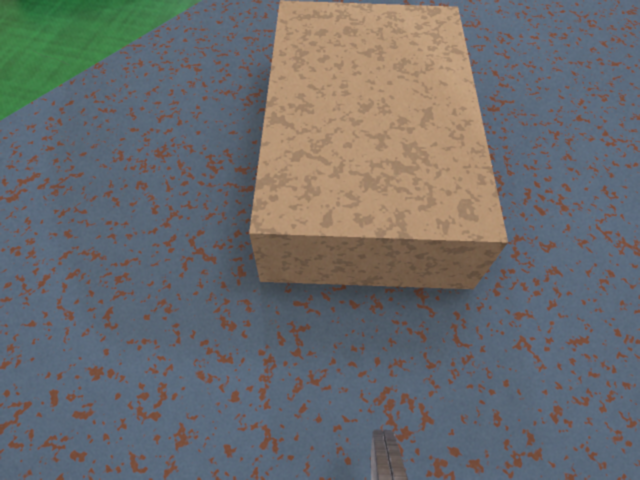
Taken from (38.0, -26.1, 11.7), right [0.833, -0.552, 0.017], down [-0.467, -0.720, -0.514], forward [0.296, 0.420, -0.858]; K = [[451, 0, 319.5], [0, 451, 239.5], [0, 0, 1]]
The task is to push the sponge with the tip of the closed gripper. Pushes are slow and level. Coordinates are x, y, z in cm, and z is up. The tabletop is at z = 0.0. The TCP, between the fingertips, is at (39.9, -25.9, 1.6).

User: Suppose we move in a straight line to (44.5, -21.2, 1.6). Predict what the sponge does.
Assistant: It slides, and turns counterclockwise by about 5° (seen from above).

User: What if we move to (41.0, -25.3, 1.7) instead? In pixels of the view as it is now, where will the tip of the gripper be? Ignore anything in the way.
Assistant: (406, 387)

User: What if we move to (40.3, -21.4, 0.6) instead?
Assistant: (290, 288)

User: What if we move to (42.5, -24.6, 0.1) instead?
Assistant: (424, 344)
